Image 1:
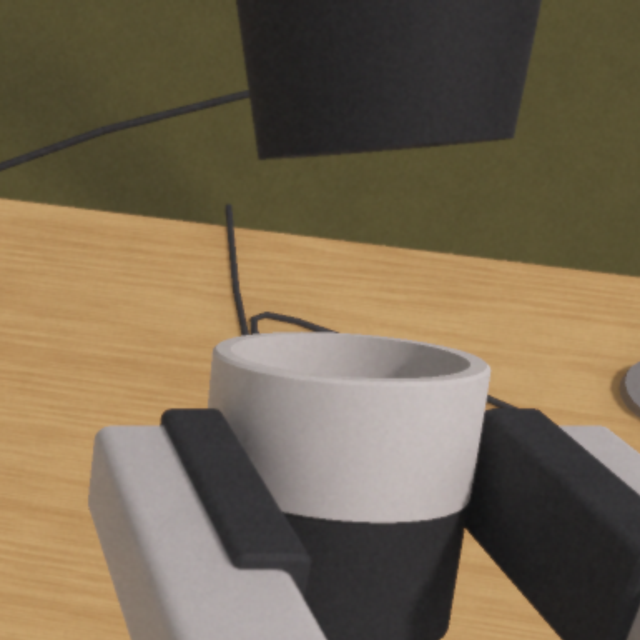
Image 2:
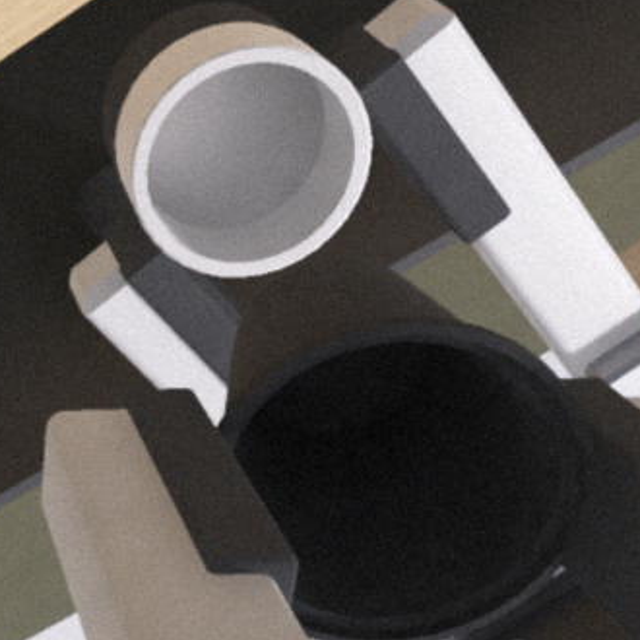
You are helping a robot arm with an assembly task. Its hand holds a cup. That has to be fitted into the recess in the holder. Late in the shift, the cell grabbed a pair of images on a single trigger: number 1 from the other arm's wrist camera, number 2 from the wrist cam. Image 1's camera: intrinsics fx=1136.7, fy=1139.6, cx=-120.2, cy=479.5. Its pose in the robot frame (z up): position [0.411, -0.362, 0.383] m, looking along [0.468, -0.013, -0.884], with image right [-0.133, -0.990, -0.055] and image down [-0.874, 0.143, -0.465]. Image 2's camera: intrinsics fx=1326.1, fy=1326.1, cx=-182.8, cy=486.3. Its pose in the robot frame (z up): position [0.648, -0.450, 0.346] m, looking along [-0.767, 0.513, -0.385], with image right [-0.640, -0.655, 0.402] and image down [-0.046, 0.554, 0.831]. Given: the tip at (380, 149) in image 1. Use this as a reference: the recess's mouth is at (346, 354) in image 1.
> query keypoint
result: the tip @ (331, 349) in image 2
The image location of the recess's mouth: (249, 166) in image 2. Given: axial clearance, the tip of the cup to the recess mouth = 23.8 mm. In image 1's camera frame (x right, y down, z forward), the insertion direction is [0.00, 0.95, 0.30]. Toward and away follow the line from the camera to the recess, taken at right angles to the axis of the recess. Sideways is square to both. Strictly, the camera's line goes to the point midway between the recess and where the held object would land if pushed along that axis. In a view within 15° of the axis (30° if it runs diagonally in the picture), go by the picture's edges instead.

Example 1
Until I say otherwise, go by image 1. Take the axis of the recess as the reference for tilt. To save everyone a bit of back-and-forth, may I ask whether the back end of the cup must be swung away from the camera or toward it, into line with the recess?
Toward
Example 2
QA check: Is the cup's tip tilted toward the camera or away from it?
The tip is tilted 2° toward the camera.
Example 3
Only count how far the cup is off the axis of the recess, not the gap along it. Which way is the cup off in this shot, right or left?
It's off to the right.
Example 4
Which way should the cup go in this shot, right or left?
It should go left.
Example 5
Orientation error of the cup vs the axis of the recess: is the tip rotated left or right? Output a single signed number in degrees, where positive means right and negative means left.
6
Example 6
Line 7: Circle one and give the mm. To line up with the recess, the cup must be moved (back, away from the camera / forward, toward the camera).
Back, away from the camera, 17.2 mm
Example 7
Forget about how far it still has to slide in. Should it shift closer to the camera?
No
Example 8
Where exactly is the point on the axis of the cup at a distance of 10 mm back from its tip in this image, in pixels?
(383, 42)
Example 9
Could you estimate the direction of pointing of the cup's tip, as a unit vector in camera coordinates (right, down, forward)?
[0.07, 0.97, 0.23]
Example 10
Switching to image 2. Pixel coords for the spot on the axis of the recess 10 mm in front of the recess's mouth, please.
(266, 188)
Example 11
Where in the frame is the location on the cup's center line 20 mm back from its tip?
(361, 422)
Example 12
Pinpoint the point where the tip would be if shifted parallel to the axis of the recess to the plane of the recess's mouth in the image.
(285, 281)
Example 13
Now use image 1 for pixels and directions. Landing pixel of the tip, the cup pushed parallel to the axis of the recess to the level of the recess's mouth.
(350, 384)
